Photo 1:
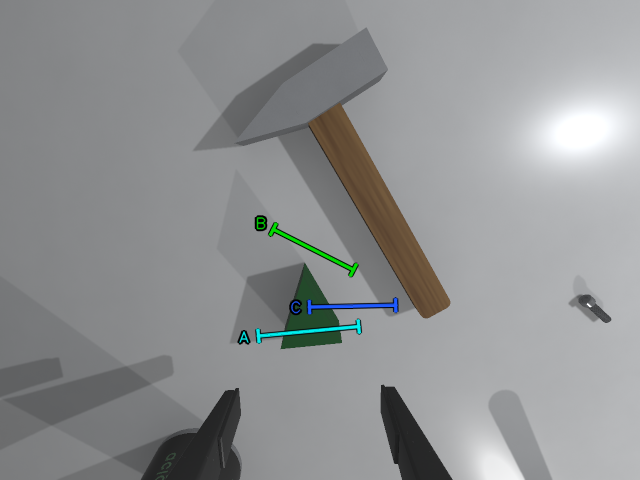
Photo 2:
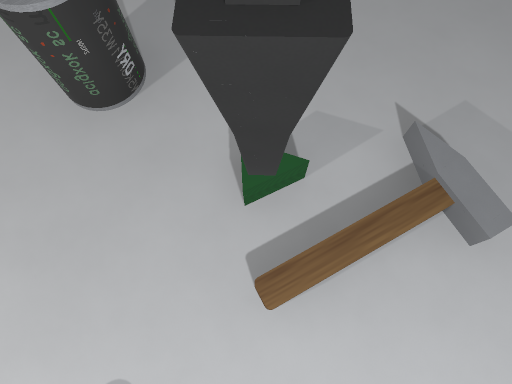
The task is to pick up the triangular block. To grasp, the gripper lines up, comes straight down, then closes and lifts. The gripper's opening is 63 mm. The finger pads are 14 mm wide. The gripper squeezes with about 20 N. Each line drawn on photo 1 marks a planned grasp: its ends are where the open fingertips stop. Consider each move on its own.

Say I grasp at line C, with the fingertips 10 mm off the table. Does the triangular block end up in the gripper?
No

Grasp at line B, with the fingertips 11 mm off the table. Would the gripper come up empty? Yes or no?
Yes

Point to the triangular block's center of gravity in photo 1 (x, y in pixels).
(309, 312)
